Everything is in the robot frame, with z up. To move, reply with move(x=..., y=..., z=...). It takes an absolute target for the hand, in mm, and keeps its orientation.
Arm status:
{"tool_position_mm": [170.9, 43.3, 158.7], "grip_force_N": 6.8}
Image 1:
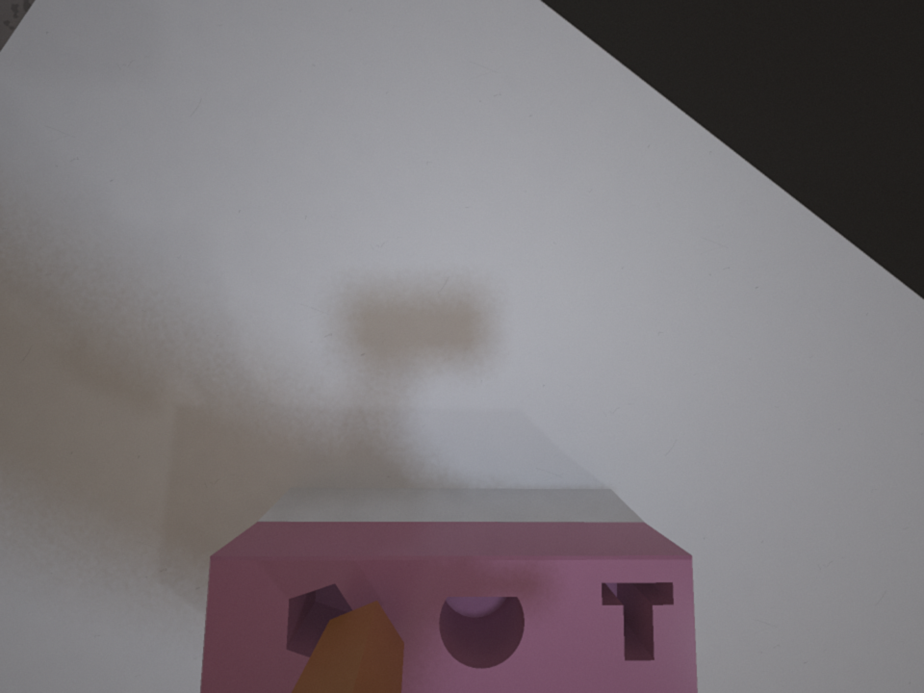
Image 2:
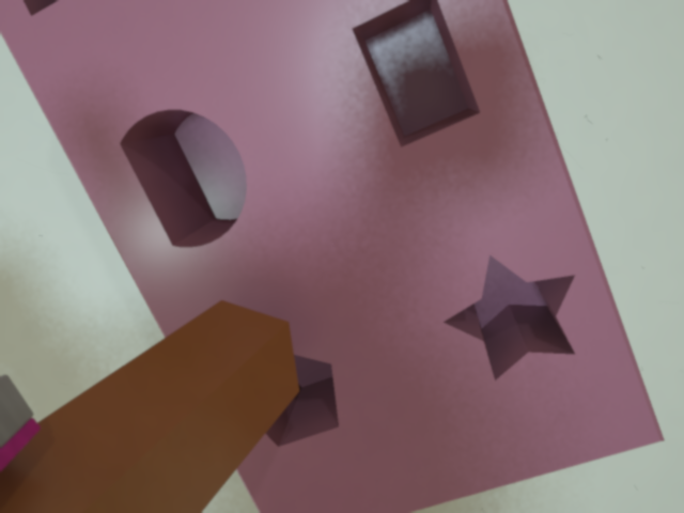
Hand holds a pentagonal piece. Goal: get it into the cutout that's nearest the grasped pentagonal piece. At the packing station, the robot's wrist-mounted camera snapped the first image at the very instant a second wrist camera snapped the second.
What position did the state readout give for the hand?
[170.9, 43.3, 158.7]
